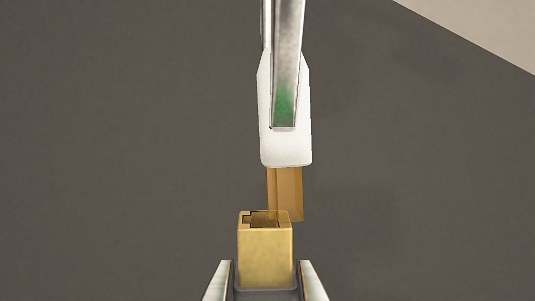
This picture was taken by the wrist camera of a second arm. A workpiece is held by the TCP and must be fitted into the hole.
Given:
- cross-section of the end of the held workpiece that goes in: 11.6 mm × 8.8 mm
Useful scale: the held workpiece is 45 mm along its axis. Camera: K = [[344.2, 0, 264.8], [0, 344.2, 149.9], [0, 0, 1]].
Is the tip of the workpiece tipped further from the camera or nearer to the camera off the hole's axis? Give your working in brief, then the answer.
Tip at (287, 216)
20 mm back along its center line: (284, 145)
If it were straight, that would be at (287, 145)
The difference has a component of 0.7 px further from the camera
At about 0.56 px/mm, that's 0.7 / 0.56 = 1.2 mm
Its back end leans asin(1.2 / 20) = 3° that way, so its tip points nearer to the camera
So: Nearer
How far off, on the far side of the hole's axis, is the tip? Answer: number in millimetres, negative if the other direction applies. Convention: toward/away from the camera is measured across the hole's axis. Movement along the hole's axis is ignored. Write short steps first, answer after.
Tip at (287, 216), hole at (264, 218)
Gap along the axis ≈ 0.6 mm
Pushed straight in, it lands at (287, 218)
Its miss has a component of 0.4 px further from the camera
Scale that way ≈ 1.28 px/mm
Offset = 0.4 / 1.28 = 0.3 mm
So: 0.3
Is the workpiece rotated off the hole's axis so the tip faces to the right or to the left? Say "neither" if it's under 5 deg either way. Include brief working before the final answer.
Tip at (287, 216)
20 mm back along its center line: (284, 145)
If it were straight, that would be at (287, 145)
The difference has a component of 2.9 px to the left
At about 3.69 px/mm, that's 2.9 / 3.69 = 0.8 mm
Its back end leans asin(0.8 / 20) = 2° that way, so its tip points to the right
So: neither
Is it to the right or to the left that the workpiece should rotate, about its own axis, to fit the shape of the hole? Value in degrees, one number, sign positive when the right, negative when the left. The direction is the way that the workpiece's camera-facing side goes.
-4
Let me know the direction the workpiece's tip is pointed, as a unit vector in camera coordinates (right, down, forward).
[0.05, 0.99, 0.10]
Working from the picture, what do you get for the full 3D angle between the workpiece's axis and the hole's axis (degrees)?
4
